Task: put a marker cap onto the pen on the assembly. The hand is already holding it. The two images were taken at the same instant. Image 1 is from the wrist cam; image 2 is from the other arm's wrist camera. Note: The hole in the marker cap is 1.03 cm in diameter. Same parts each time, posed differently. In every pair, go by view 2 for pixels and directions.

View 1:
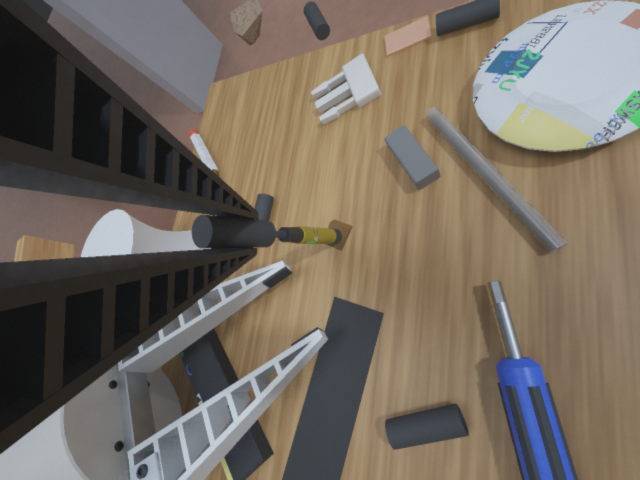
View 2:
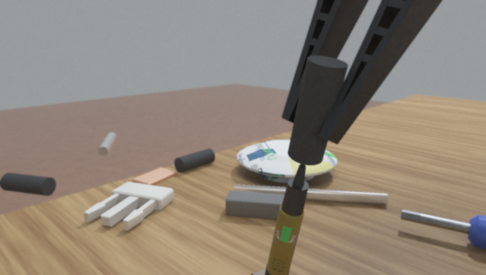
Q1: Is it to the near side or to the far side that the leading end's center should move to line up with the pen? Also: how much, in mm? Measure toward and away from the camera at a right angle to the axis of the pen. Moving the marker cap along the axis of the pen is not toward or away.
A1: 0.0 mm
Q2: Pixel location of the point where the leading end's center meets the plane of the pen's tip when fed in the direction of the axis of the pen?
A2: (302, 166)
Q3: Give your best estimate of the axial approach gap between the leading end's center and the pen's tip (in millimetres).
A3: 4.2

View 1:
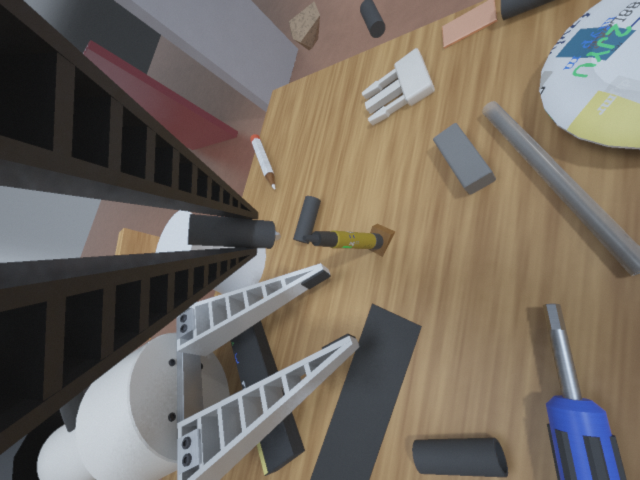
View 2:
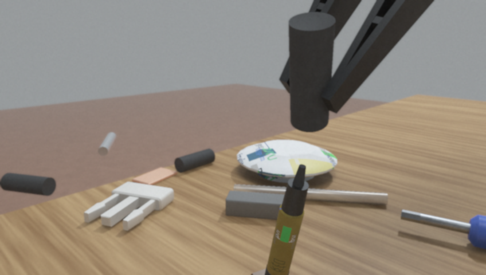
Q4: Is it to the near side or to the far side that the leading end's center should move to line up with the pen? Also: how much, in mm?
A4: 0.9 mm to the far side
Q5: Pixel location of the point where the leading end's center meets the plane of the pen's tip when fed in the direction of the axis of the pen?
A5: (298, 166)
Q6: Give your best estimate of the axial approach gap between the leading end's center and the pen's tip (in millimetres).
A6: 18.7
